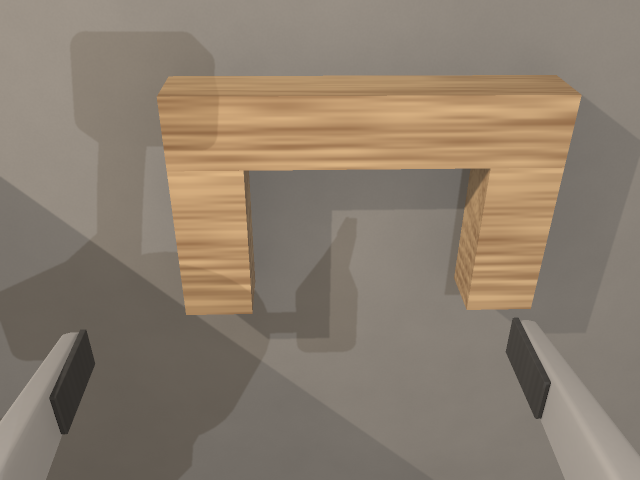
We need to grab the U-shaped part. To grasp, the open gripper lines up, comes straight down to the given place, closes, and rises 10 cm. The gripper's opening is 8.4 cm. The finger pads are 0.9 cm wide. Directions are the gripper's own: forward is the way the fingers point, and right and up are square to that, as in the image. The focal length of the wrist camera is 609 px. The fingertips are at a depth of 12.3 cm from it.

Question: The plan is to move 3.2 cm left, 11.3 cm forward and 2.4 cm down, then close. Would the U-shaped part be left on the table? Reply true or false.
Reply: false

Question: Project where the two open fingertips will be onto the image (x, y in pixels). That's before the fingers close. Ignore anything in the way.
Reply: [102, 194] and [326, 189]

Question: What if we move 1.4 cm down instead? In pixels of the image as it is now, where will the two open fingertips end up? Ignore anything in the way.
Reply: [104, 396] and [498, 384]

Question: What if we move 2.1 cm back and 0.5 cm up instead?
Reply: [50, 409] and [552, 393]

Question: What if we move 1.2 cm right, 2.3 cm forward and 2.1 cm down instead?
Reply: [183, 348] and [515, 338]

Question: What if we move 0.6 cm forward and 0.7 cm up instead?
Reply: [92, 299] and [505, 288]

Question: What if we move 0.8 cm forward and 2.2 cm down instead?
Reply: [120, 398] and [483, 386]

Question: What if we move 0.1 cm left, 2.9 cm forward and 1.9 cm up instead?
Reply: [106, 194] and [480, 187]
